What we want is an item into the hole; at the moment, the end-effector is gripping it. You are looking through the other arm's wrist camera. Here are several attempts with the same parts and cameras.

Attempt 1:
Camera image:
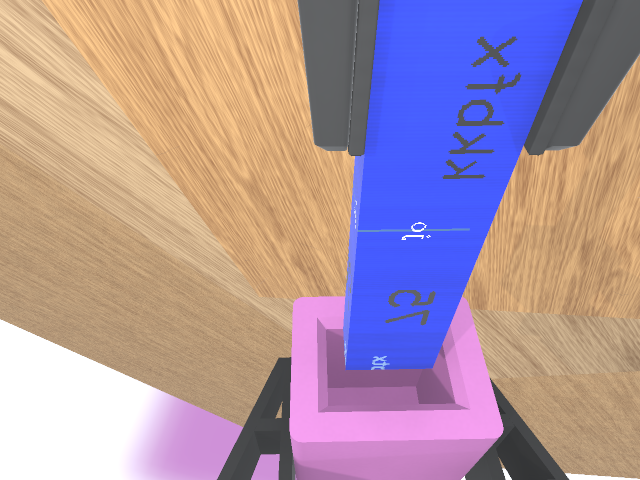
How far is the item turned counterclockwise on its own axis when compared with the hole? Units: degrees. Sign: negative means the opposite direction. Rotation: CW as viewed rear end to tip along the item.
0
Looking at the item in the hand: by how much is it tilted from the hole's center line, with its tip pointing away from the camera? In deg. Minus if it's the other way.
0
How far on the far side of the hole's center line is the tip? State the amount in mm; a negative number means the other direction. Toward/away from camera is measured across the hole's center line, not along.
2.2
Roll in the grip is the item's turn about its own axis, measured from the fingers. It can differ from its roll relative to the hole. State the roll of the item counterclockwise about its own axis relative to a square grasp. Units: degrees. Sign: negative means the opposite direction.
0
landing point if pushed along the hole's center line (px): (386, 348)

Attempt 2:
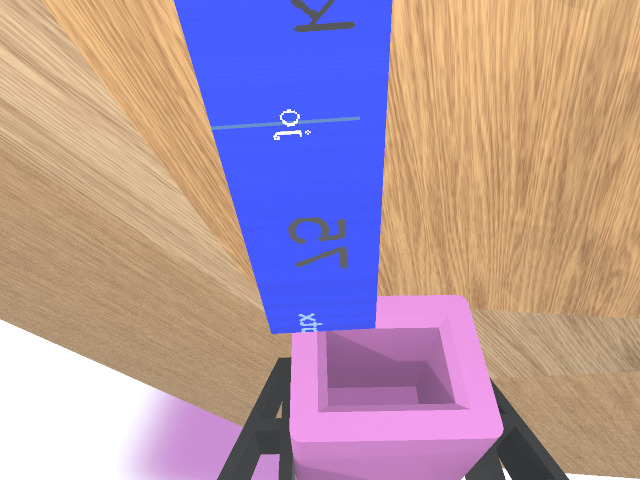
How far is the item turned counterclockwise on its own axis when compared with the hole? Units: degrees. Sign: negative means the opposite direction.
0
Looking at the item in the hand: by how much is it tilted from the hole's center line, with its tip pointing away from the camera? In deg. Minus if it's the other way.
1
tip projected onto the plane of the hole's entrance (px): (321, 356)

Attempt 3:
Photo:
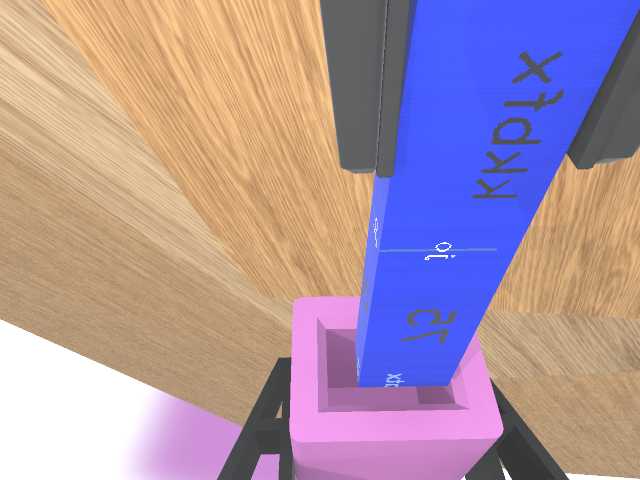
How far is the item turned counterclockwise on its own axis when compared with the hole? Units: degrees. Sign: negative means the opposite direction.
0
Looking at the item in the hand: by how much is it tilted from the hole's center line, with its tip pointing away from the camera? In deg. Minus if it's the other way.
0
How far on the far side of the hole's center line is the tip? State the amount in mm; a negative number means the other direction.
-0.4
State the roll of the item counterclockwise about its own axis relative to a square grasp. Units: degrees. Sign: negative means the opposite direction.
0
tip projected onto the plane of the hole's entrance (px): (399, 365)

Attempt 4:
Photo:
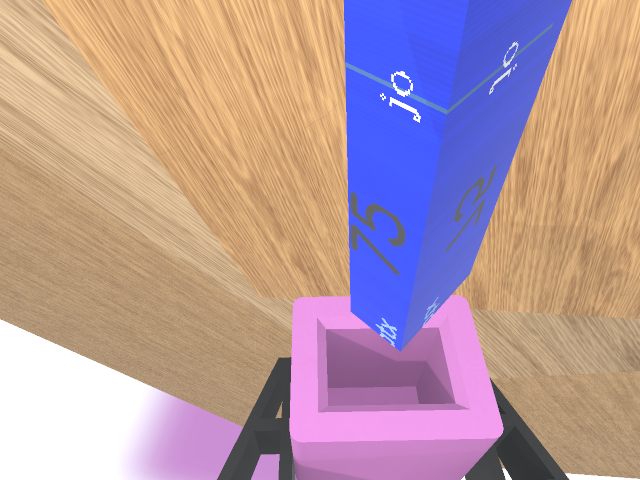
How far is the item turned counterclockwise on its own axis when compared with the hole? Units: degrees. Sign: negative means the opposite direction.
45
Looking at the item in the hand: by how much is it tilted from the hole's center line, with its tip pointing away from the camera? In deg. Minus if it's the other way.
6
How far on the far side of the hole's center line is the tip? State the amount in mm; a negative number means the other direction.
-2.3
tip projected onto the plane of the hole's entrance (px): (390, 372)

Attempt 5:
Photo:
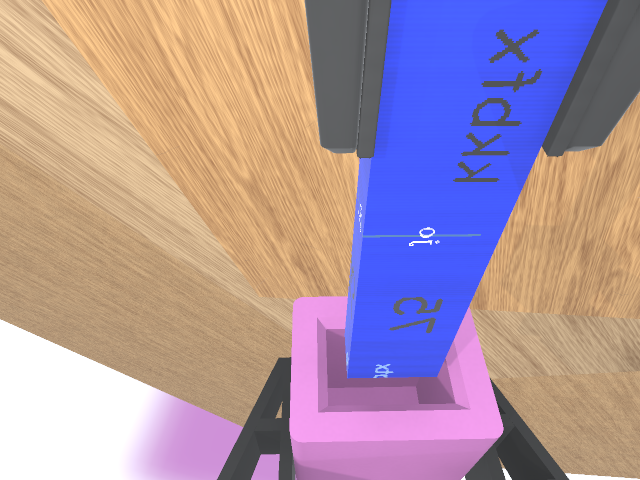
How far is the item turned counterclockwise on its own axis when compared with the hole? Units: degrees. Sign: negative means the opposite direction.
0
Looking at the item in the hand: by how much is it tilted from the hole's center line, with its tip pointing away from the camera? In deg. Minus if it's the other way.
0
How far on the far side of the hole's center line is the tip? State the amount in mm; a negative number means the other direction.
0.0
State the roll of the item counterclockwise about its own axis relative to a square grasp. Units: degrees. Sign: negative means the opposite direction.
0
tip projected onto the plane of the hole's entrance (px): (388, 359)

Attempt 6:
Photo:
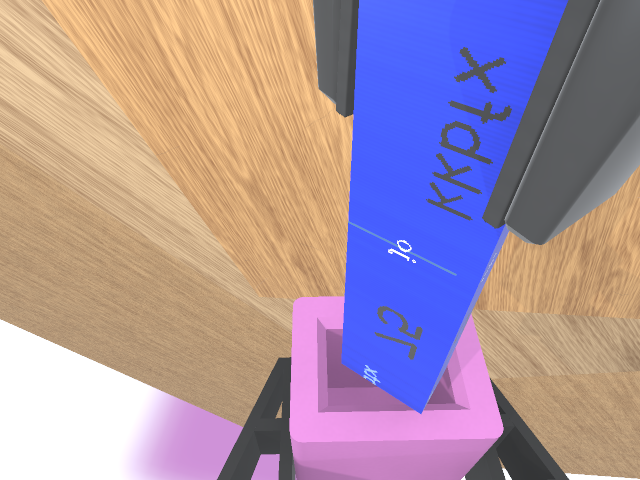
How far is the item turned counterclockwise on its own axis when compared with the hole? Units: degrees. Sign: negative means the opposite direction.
-36
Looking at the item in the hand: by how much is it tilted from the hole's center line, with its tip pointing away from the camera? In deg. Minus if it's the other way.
1
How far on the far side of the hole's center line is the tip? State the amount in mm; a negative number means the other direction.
-2.7
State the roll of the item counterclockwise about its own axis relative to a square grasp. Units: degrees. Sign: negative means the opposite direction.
19
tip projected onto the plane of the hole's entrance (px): (390, 374)

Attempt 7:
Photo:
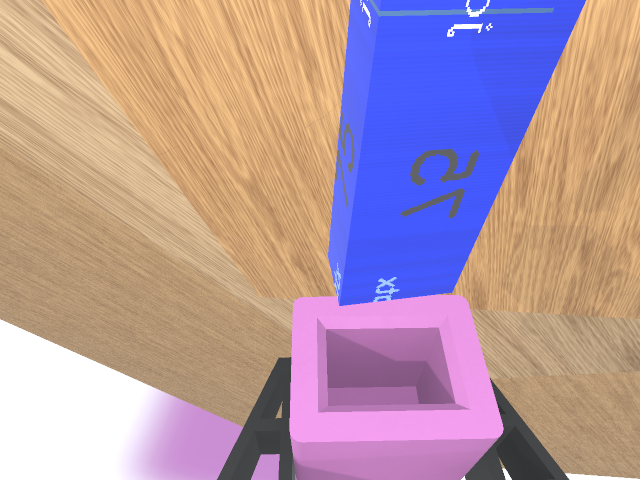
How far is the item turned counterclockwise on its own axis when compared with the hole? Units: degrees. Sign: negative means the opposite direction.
9
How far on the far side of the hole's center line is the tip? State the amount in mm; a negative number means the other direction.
-1.0
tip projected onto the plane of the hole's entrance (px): (371, 360)

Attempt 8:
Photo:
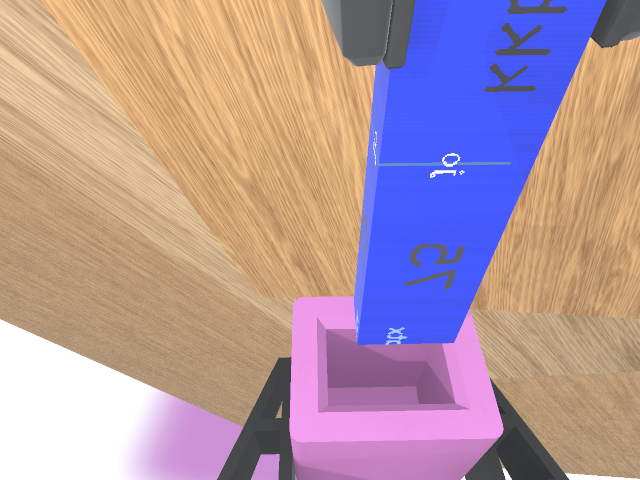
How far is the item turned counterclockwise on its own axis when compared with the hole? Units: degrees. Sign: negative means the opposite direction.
0
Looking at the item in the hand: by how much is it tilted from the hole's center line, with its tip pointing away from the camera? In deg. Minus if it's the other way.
0
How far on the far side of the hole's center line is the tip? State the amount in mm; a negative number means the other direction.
2.1
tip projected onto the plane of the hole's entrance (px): (394, 351)
